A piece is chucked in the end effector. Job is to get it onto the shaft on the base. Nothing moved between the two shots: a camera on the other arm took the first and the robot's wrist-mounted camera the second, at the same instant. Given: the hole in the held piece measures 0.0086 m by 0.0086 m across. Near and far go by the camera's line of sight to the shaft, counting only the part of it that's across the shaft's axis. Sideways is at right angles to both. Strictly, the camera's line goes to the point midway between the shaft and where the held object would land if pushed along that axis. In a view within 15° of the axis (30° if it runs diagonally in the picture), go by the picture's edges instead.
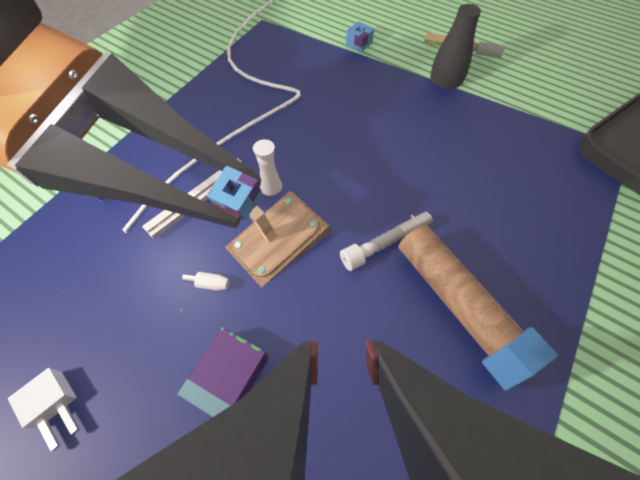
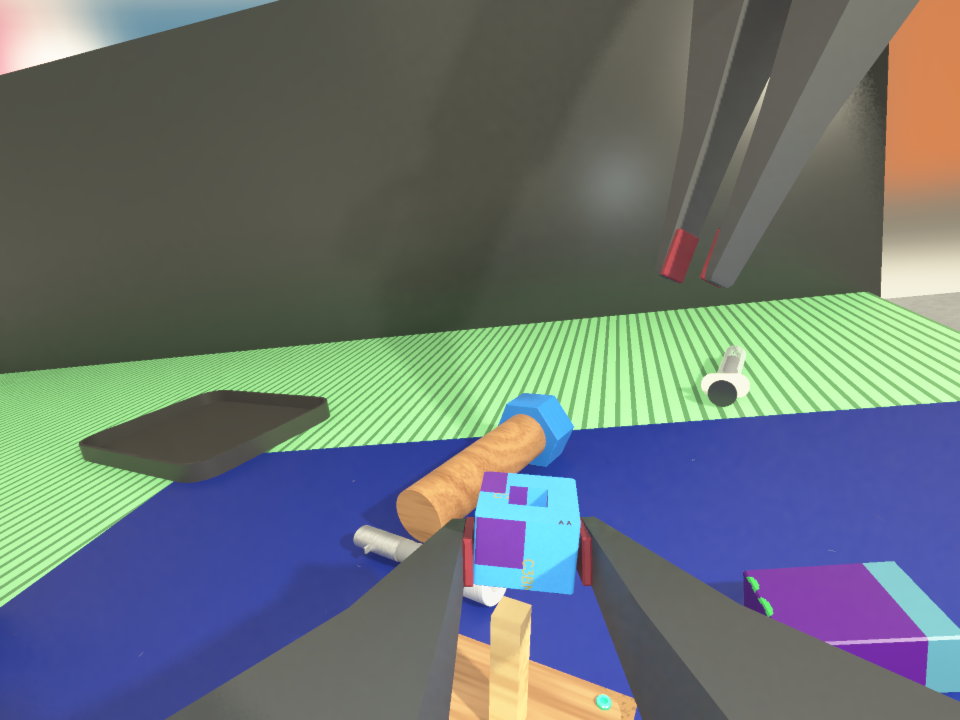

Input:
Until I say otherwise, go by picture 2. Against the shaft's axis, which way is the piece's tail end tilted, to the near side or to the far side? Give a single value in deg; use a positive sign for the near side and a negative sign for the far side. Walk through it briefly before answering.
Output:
Leading end at (523, 560)
10 mm back along its center line: (526, 521)
If it were straight, that would be at (525, 523)
The difference has a component of 2.1 px to the far side
At about 2.64 px/mm, that's 2.1 / 2.64 = 0.8 mm
Its tail end leans asin(0.8 / 10) = 5° that way, so its leading end points to the near side
Final answer: -5

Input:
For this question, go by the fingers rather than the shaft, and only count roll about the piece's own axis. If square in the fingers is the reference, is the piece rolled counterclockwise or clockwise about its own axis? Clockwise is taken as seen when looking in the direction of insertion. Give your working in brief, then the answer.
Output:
Across its leading end, its midline runs from (476, 556) to (571, 565)
Square in the fingers, that would run from (476, 558) to (571, 563)
So it's rolled about 5° clockwise
Final answer: Clockwise

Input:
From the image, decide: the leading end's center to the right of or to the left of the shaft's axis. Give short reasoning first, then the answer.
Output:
Leading end at (523, 560), shaft at (511, 610)
Gap along the axis ≈ 18.4 mm
Pushed straight on, it lands at (521, 625)
Its miss has a component of 10.3 px right
Scale that way ≈ 4.14 px/mm
Offset = 10.3 / 4.14 = 2.5 mm
Final answer: Right

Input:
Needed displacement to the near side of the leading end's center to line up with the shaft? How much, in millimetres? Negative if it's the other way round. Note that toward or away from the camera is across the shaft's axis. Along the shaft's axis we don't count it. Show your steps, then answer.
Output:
Picture 2: leading end at (523, 560), shaft at (511, 610)
Picture 1: leading end at (239, 200), shaft at (256, 213)
Let g be the gap along the axis, d the offset away from picture 2's camera, and s the offset to the right in picture 2
s ≈ 2.5 mm
In picture 2 it looks 10.6 mm out along the axis: 0.74 g + 0.67 d - 0.01 s = 10.6
In picture 1 it looks 11.9 mm out along the axis: 0.53 g - 0.72 d - 0.44 s = 11.9
Solving: g = 18.4 mm, d = -4.5 mm
Final answer: -4.5

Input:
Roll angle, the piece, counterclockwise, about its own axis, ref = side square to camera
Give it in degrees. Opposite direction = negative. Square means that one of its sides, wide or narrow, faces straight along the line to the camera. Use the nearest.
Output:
1

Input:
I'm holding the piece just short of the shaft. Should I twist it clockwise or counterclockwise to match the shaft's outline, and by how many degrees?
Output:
Clockwise, 19 degrees.

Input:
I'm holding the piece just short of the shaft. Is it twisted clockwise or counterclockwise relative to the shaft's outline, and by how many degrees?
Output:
Counterclockwise, 19 degrees.
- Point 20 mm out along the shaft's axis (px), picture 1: (246, 198)
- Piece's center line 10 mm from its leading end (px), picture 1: (234, 192)
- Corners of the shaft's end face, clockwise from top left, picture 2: (503, 595), (531, 605), (520, 626), (490, 616)
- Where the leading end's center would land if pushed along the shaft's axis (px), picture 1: (248, 213)

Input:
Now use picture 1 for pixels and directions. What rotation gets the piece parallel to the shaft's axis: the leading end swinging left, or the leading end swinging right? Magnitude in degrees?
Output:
Right, 1 deg
